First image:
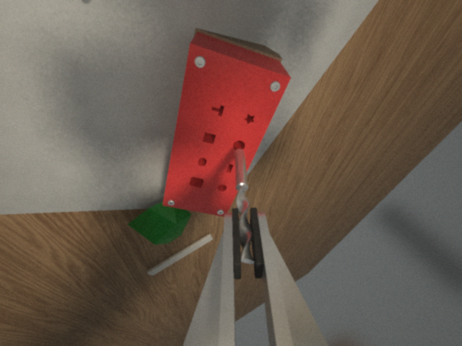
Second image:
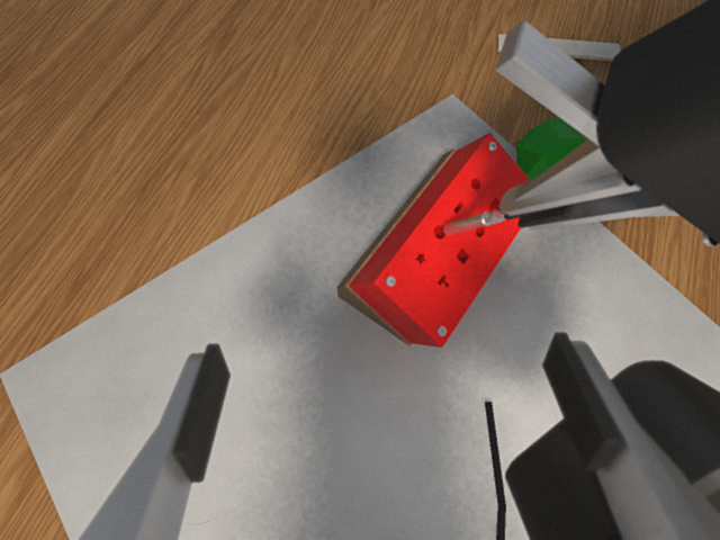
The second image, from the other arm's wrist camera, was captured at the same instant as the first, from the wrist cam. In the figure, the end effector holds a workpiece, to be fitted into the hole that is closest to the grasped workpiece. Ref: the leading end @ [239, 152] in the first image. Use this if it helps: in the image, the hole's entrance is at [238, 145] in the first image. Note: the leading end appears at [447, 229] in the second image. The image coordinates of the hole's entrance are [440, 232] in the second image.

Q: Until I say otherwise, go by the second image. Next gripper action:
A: It's lined up and straight, so slide it straight in.

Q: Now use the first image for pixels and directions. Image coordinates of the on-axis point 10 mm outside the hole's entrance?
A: [239, 156]

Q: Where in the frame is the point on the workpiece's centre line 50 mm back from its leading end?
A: [245, 231]

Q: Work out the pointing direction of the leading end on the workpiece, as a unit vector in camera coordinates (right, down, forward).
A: [-0.01, -0.65, 0.76]

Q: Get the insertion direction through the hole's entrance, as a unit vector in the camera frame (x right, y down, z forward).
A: [-0.01, -0.65, 0.76]

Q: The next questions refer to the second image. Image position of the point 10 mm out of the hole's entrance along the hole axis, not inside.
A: [452, 228]

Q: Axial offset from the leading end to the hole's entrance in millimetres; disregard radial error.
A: 6.1 mm

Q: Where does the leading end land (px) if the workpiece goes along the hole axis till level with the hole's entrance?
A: [440, 231]

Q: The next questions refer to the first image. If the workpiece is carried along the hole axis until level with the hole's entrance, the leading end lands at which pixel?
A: [238, 146]
